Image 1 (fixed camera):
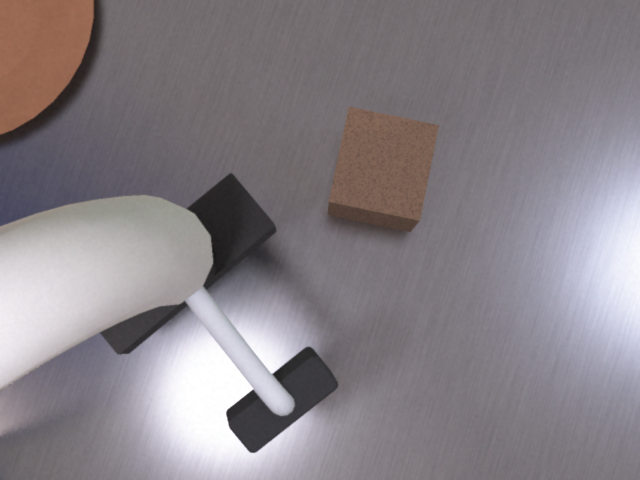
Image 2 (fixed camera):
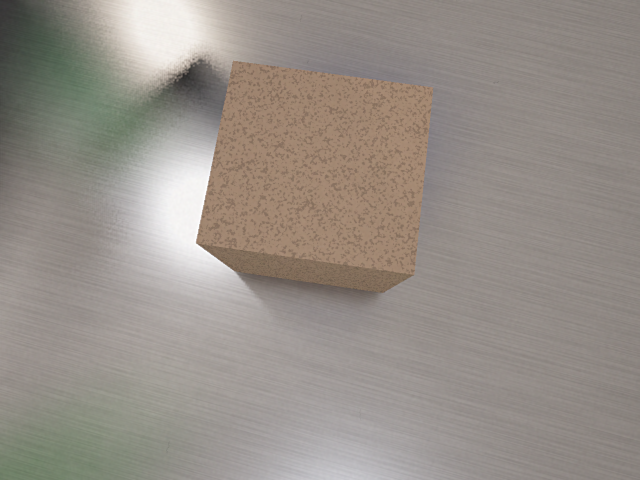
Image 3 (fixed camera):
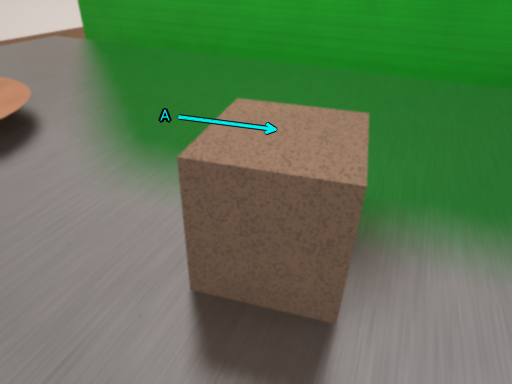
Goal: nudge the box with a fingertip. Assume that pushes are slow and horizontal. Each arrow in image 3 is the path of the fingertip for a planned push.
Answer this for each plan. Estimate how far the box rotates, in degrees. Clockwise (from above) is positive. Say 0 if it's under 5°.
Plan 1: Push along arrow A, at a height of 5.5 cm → 21
